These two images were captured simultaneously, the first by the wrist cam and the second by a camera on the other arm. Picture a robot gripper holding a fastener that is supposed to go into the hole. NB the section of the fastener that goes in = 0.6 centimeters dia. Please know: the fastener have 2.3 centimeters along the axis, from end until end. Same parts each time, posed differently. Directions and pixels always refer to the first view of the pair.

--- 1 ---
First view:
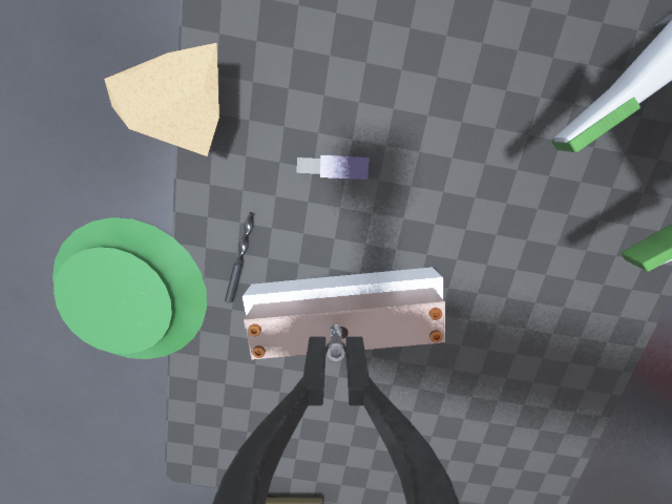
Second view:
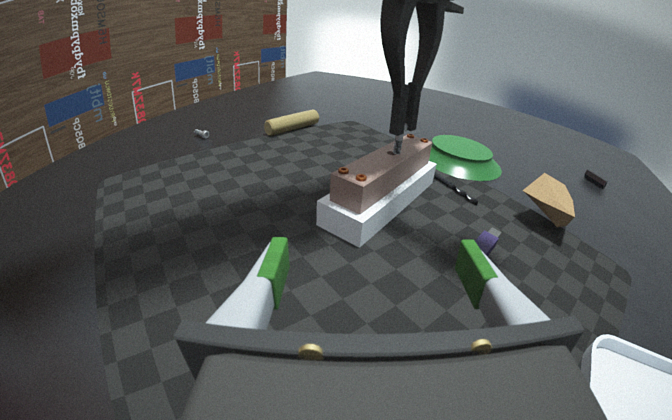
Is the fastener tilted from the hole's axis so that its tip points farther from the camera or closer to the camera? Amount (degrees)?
farther, 1°

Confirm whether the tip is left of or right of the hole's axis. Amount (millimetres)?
left, 3 mm
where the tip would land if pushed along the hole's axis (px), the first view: [335, 328]
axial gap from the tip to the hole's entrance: 0 mm

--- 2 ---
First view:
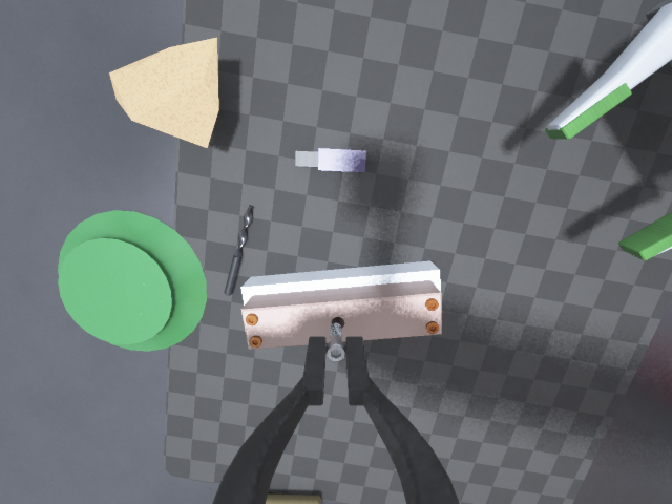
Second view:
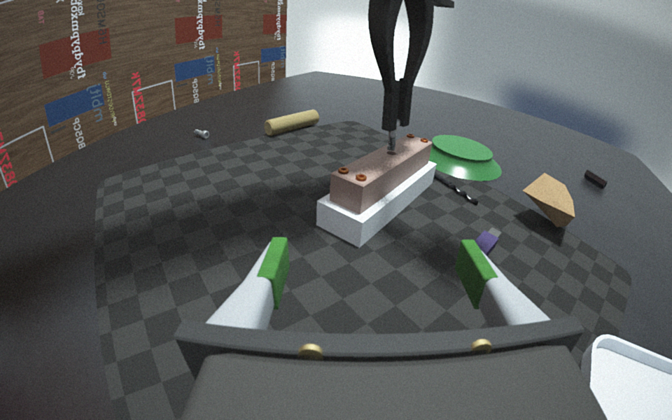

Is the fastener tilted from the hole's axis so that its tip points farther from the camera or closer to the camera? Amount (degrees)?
closer, 2°

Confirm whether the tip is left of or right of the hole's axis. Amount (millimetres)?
left, 1 mm
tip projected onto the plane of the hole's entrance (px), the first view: [336, 325]
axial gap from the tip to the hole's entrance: 2 mm
